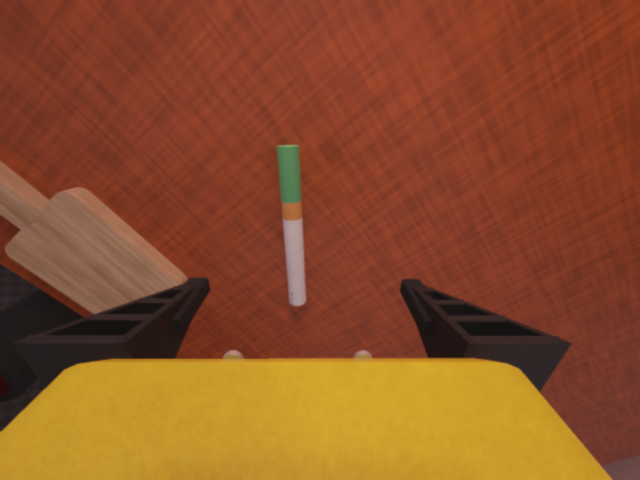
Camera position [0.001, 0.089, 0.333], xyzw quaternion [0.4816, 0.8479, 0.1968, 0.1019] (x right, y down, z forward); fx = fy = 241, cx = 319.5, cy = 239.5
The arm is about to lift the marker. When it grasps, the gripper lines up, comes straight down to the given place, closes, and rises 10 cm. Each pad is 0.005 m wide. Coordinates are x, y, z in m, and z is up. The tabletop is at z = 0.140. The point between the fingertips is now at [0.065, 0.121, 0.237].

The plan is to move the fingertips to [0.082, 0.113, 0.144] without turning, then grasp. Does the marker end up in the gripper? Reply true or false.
true

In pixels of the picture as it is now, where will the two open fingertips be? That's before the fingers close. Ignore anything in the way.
[236, 229] and [345, 230]
